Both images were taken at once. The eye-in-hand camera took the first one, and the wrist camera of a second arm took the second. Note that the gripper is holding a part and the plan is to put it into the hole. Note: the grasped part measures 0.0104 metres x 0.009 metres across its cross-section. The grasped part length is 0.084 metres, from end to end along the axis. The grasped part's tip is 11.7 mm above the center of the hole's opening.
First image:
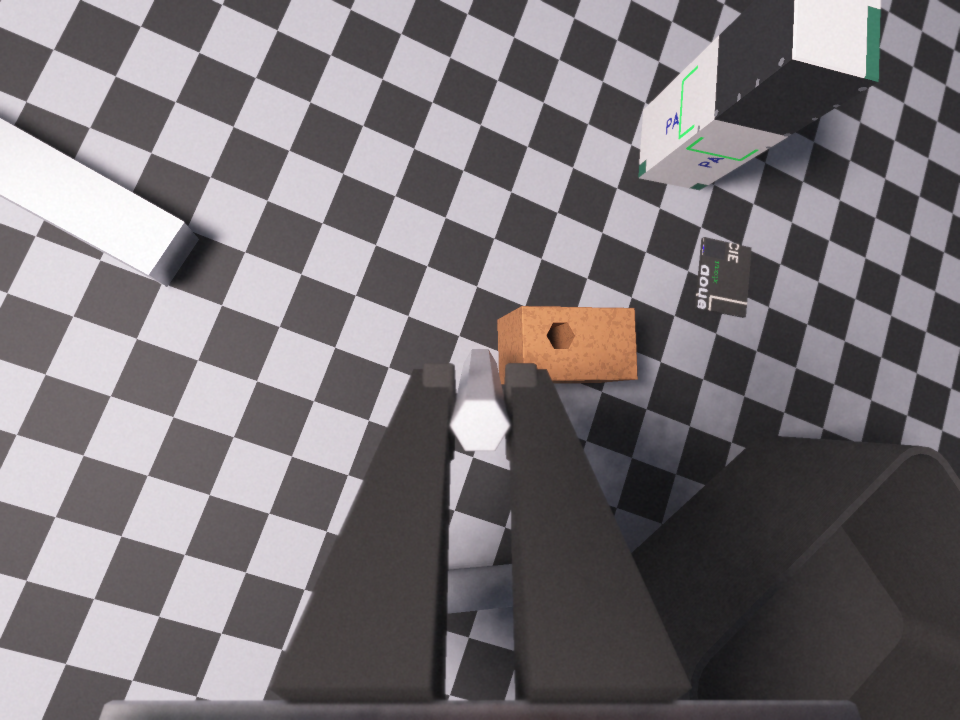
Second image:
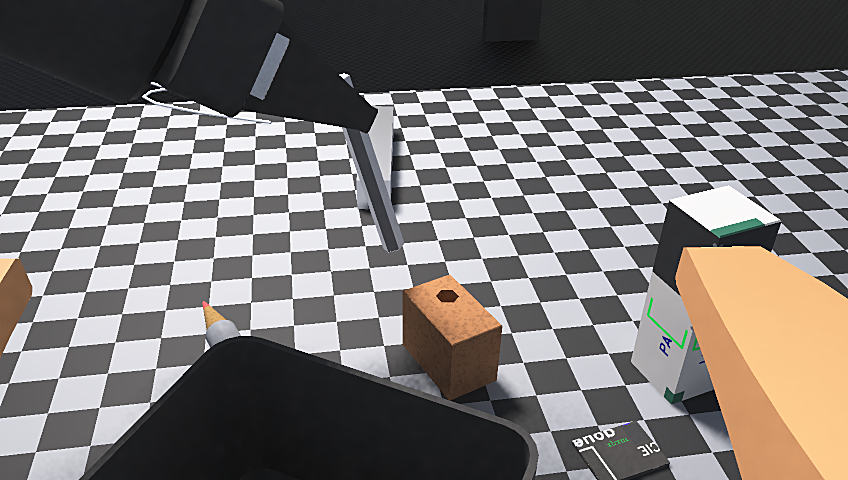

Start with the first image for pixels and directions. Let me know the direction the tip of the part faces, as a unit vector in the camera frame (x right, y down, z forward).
[0.00, -0.11, 0.99]
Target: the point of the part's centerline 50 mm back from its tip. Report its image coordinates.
(480, 391)
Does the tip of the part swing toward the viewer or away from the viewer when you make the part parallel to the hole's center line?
Toward
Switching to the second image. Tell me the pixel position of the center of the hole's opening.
(447, 296)
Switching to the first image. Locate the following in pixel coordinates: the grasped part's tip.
(480, 363)
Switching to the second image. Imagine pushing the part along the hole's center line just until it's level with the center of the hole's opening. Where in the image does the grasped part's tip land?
(394, 266)
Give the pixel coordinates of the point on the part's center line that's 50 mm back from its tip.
(362, 151)
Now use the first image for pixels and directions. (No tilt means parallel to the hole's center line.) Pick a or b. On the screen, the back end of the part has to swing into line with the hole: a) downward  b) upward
b
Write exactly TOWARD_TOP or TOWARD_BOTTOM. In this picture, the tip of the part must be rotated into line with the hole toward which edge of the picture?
TOWARD_BOTTOM
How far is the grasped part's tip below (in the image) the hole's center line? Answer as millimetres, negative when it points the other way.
0.5
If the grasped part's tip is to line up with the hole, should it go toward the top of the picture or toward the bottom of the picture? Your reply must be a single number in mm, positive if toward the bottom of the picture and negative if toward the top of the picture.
-0.5
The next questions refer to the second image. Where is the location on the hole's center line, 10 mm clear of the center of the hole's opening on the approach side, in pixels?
(448, 278)
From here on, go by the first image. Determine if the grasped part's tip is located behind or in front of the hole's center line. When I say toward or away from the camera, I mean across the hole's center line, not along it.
In front
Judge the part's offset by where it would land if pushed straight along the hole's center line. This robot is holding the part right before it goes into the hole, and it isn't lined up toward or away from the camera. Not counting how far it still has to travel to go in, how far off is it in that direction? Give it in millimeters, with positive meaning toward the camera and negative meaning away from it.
+33.4 mm
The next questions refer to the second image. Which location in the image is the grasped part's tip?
(394, 246)
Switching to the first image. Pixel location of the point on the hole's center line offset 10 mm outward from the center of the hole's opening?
(571, 332)
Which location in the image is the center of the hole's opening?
(560, 335)
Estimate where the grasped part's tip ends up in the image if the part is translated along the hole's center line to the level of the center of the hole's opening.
(472, 365)
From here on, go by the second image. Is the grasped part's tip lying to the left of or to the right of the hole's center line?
Left
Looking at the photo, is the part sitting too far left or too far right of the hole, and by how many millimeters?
Too far left, 25.2 mm
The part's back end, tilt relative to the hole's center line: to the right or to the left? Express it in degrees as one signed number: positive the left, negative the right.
16.5
